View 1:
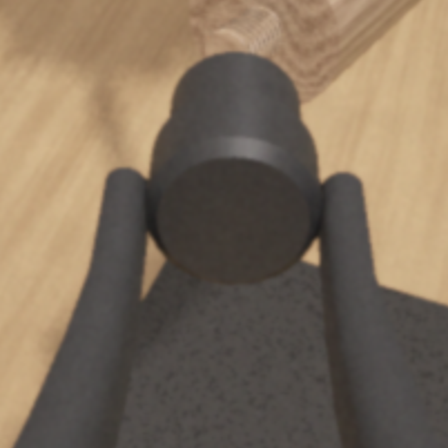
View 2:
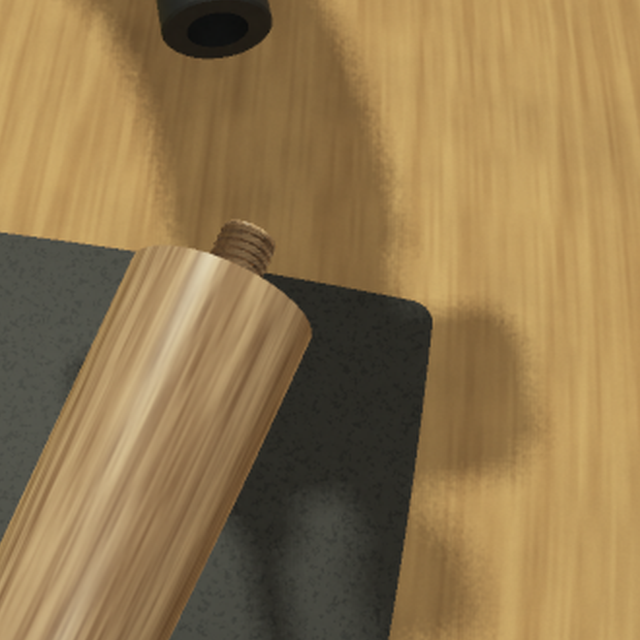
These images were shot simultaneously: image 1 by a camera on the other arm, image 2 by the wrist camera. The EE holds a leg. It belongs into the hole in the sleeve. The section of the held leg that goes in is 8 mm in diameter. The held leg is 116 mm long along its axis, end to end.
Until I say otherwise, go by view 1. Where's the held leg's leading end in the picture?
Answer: (226, 55)

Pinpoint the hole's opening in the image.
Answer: (235, 107)

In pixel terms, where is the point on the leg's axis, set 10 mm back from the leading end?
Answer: (261, 31)

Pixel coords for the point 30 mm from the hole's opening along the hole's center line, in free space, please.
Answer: (238, 3)

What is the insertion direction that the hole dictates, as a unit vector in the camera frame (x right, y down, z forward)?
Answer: [0.01, 0.41, -0.91]

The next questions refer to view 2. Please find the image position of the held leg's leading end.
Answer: (250, 235)

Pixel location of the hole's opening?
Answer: (217, 30)

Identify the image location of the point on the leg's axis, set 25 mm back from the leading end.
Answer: (176, 396)

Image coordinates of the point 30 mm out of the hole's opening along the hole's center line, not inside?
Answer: (249, 221)

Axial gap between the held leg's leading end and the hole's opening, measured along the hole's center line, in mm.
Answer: 28.6 mm

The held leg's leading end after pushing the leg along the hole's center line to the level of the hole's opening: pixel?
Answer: (221, 59)

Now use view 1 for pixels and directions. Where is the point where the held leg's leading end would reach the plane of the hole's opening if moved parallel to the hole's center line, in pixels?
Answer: (222, 161)

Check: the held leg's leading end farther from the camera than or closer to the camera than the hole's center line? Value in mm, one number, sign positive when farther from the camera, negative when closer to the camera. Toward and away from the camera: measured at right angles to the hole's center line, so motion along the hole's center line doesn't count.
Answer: 7.5

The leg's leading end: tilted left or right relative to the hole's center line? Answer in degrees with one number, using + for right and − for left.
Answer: -30
